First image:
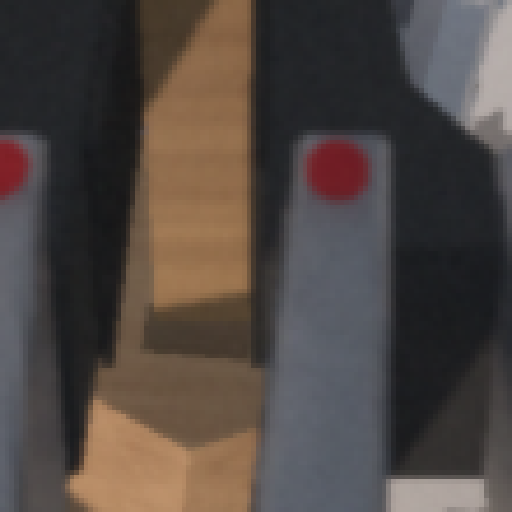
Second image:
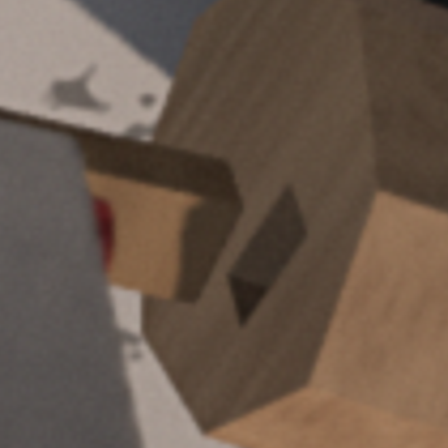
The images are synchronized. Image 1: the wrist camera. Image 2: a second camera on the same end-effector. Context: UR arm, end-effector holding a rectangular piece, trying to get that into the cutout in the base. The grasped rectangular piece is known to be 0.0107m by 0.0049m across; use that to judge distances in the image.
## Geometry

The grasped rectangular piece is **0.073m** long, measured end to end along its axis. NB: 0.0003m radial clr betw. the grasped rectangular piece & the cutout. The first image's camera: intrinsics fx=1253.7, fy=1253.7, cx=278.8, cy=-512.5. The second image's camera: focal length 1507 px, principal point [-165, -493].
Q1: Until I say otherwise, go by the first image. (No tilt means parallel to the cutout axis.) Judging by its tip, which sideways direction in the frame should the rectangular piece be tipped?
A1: Left

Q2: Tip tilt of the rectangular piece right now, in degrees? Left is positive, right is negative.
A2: -6°

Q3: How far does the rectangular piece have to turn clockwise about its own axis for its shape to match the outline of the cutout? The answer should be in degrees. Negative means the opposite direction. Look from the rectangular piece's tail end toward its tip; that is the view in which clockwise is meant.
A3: 1

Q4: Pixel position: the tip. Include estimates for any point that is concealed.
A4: [207, 301]

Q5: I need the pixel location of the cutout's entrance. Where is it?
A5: [197, 331]

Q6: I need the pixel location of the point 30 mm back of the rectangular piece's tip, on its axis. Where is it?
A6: [201, 85]

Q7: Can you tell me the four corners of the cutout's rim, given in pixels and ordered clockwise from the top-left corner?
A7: [147, 302], [249, 312], [248, 361], [142, 351]

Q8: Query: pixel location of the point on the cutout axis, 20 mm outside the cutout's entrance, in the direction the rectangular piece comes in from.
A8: [213, 195]

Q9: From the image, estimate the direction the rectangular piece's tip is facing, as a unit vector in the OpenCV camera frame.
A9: [0.00, 0.94, 0.35]

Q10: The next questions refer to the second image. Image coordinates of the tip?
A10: [215, 233]

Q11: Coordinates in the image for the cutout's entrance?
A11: [265, 254]

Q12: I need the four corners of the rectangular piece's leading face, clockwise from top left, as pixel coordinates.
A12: [231, 169], [243, 207], [199, 297], [188, 257]

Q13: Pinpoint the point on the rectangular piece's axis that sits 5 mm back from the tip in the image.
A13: [157, 220]

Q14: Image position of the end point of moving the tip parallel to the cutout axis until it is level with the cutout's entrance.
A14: [271, 251]

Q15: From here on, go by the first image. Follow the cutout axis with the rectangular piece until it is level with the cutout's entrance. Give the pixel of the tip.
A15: [203, 334]

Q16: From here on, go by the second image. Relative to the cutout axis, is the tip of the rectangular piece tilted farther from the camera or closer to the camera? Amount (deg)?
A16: closer, 4 degrees

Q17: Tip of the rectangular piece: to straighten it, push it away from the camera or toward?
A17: Away
